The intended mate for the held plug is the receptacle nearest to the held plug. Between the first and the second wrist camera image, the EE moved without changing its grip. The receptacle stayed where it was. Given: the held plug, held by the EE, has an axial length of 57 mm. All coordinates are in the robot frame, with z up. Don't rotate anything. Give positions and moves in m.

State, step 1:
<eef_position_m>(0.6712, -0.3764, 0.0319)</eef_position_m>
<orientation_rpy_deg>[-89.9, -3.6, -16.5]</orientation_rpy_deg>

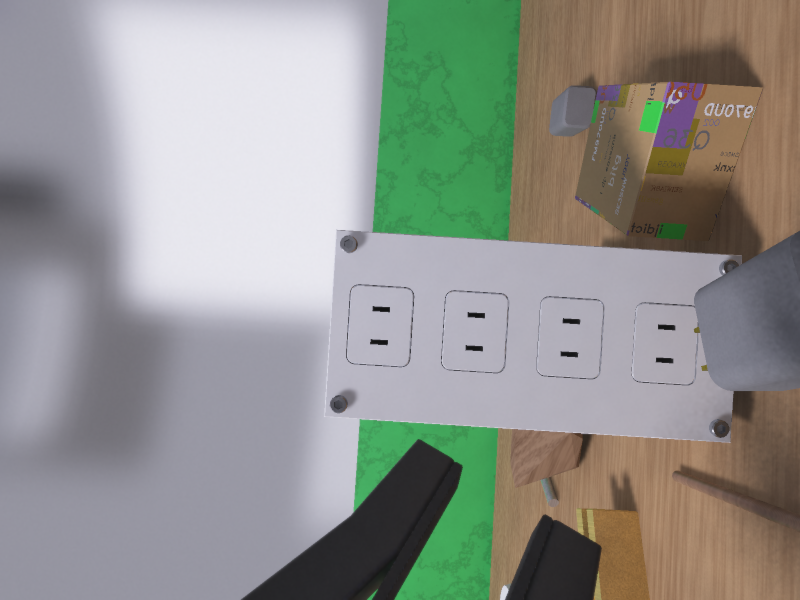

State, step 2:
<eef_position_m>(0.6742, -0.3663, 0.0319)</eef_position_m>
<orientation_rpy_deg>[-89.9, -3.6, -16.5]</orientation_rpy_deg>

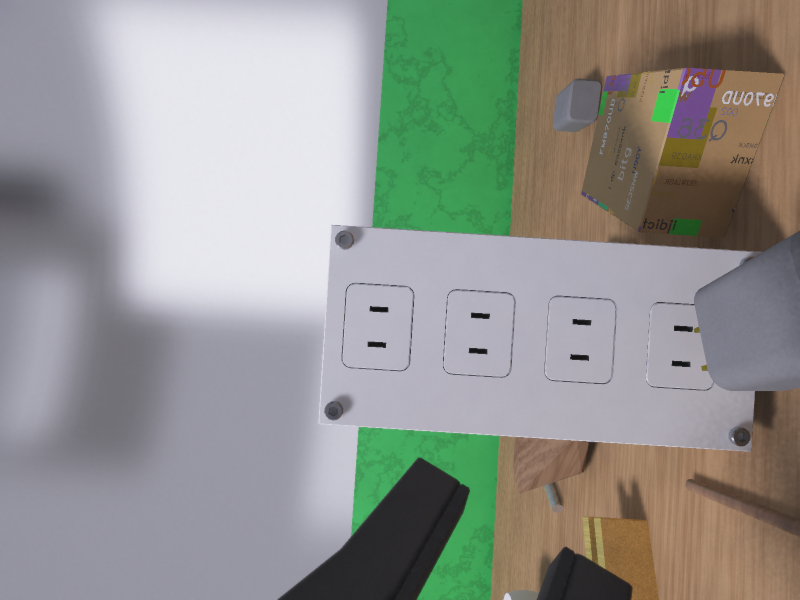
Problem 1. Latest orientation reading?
[-89.9, -3.6, -16.5]
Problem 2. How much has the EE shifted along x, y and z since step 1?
(0.0030, 0.0101, 0.0000)
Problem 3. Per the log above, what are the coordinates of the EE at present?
(0.6742, -0.3663, 0.0319)
